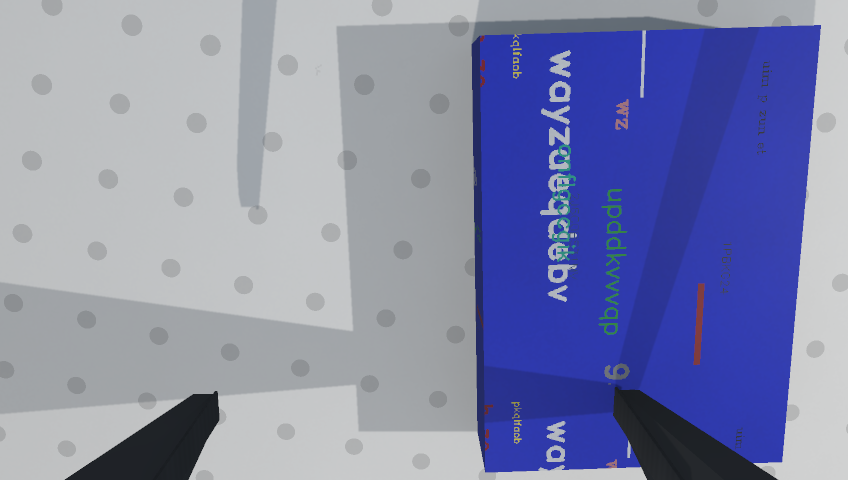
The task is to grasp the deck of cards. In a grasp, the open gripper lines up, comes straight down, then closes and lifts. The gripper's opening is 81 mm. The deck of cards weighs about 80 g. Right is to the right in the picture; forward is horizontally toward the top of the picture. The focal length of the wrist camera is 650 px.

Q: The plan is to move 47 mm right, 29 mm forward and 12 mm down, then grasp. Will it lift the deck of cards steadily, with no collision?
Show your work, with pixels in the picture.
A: Open fingertips: (445, 252) and (820, 249)
Their height above the table: 7 mm
Way in: clear.
The fingers overlap it by 11 mm from their tips.
Width at the pads: 63 mm
Once gripped, the pads press on it head-on.
Weight: about 80 g
Center of mass: (627, 254), 1 mm horizontally from the middle of where it's gripped
The pads can hold that.
Answer: Yes.
